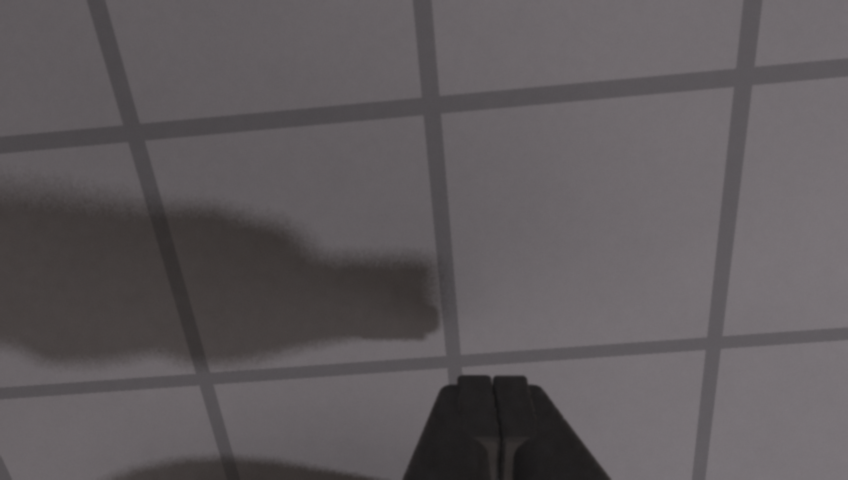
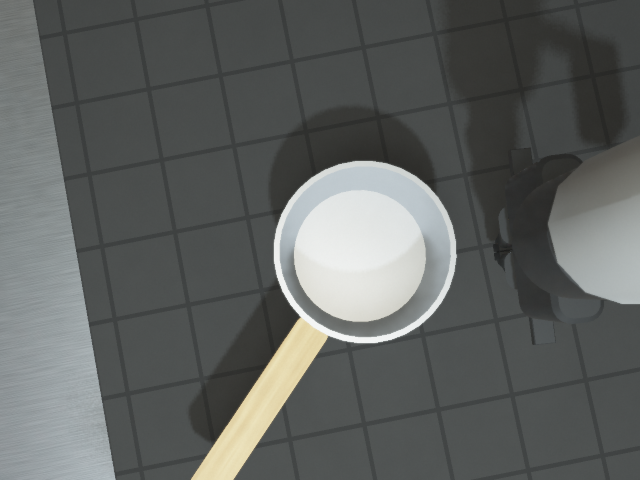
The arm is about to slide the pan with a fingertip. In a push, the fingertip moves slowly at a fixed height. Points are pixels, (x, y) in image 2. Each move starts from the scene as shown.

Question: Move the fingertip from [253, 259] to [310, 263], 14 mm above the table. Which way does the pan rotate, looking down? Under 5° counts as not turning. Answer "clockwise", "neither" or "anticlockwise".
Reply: neither

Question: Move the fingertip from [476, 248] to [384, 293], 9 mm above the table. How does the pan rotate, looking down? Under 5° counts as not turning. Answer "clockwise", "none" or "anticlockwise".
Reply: clockwise

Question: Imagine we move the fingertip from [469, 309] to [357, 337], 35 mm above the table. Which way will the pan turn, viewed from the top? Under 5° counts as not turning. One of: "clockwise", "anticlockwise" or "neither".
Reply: clockwise

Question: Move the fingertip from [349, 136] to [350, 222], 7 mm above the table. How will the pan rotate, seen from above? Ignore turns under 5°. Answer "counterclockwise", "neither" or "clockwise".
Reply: neither
